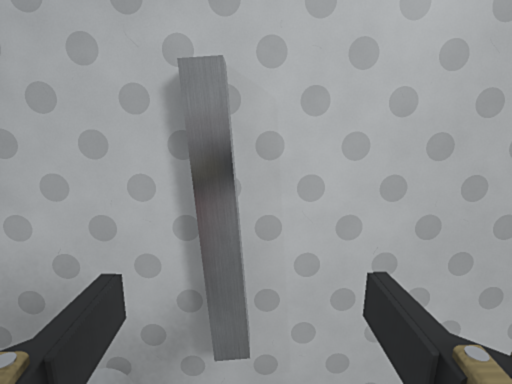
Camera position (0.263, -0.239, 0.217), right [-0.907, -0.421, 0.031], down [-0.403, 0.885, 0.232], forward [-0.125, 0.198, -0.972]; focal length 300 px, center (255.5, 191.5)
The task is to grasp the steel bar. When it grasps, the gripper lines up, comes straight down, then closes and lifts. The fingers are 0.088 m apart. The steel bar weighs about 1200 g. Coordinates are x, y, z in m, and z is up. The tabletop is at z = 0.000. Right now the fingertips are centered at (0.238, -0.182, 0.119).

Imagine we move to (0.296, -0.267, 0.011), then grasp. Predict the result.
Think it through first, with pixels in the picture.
Open fingertips: (147, 55) and (286, 57)
Their height above the table: 0.011 m
Way in: clear.
The fingers overlap it by 0.016 m from their tips.
Width at the pads: 0.027 m
Once gripped, the pads press on it head-on.
Weight: about 1200 g
Center of mass: (219, 220), 0.105 m horizontally from the middle of where it's gripped
That's more twist than the pads can resist.
Answer: It swings in the fingers, since they grip too far from its center of mass.
